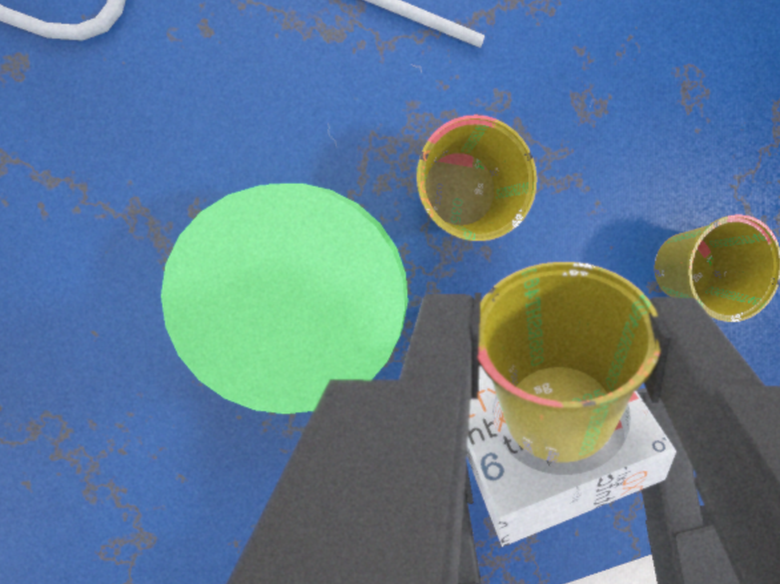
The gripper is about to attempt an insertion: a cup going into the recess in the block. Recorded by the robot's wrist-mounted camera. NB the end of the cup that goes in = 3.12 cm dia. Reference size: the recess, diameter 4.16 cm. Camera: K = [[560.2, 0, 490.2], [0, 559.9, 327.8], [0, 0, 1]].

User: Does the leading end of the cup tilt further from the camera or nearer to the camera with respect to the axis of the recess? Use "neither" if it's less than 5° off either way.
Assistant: neither
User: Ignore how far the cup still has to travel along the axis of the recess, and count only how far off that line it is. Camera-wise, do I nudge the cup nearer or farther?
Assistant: farther
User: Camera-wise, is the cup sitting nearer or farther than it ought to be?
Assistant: nearer
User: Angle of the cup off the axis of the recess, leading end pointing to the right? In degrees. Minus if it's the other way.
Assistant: 0
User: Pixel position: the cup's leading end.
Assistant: (559, 411)
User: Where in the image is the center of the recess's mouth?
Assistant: (560, 411)
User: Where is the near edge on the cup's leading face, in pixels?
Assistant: (557, 462)
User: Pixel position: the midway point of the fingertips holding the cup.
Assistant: (558, 324)
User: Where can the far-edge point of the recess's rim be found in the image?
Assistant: (563, 356)
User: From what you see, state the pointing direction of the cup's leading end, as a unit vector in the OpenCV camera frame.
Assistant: [0.06, 0.64, 0.77]
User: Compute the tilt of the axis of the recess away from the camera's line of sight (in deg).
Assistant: 31°
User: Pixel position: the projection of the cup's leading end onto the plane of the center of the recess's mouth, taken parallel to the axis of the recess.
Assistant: (558, 430)
